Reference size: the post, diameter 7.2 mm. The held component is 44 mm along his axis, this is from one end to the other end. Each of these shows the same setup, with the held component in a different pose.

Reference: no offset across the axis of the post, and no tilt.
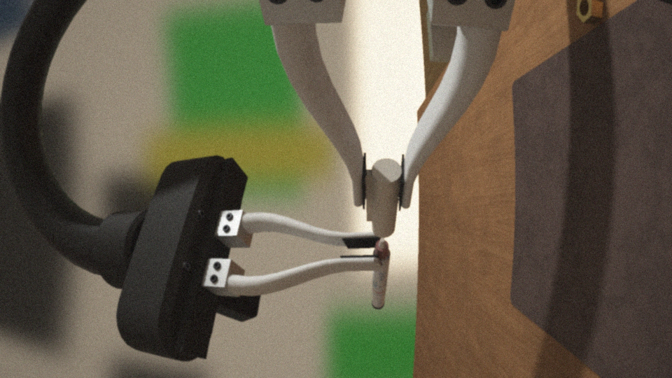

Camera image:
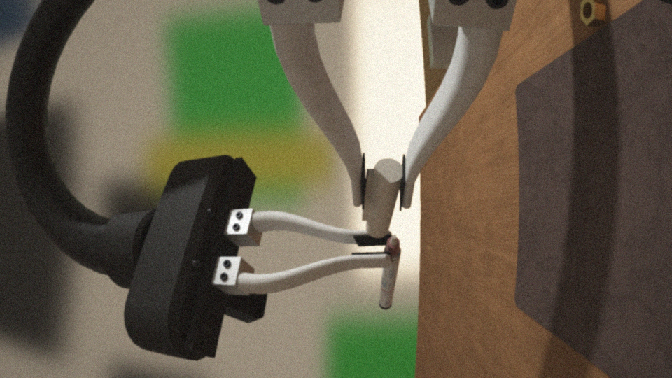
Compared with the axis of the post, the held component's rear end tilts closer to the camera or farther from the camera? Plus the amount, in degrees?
1° closer

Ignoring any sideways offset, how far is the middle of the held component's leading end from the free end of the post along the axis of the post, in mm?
13.7 mm

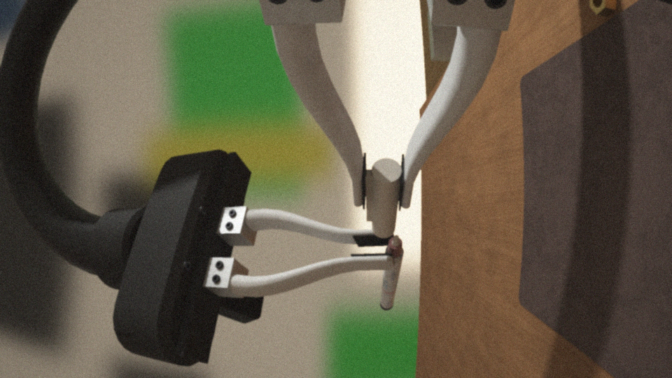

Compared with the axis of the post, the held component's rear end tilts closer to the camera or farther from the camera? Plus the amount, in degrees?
0°

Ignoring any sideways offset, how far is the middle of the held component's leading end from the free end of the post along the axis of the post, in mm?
2.7 mm
